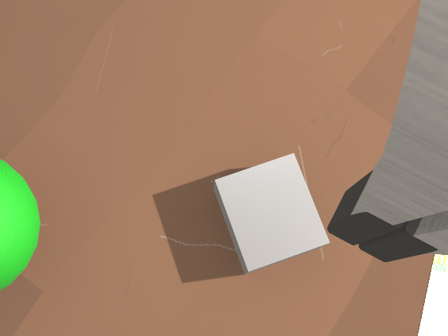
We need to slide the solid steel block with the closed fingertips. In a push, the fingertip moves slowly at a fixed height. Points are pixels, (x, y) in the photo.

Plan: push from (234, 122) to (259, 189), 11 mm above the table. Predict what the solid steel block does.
It slides along with almost no turn.
